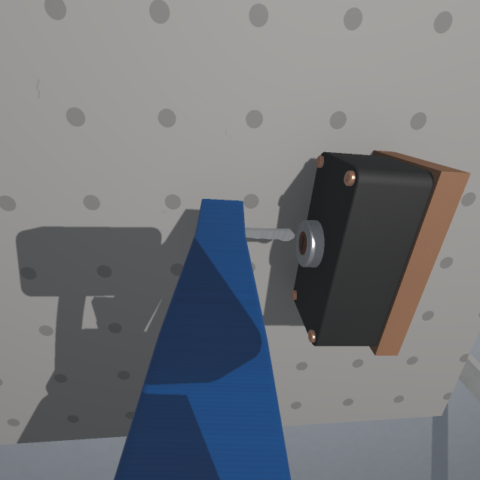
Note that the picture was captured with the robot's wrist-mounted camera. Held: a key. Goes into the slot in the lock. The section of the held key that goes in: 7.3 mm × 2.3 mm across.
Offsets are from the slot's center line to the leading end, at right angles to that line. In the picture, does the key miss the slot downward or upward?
It misses upward in the picture.

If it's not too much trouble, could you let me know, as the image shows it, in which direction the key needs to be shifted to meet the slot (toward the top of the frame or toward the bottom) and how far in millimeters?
Toward the bottom of the frame, 4.1 mm

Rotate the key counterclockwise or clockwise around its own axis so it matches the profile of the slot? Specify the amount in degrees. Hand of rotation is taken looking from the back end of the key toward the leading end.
Can't tell exactly from this view: somewhere between 3.0 degrees counterclockwise and 39.0 degrees counterclockwise. I'd look again from closer, or from another side.

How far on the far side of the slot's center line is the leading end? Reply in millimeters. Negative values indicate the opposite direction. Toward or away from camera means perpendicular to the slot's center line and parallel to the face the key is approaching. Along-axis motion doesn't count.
2.4

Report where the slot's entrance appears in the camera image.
[302, 243]

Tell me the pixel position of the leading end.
[293, 235]

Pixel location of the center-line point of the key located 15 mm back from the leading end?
[269, 234]

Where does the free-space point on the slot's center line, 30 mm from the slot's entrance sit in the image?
[249, 241]

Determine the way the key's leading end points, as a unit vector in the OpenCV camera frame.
[0.96, 0.03, 0.29]

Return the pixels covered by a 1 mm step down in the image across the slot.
1.8

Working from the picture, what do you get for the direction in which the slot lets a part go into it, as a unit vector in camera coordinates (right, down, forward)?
[0.99, 0.04, 0.10]

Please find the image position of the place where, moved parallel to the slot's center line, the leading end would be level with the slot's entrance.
[301, 235]

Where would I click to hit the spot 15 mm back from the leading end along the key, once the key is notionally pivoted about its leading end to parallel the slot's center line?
[267, 234]
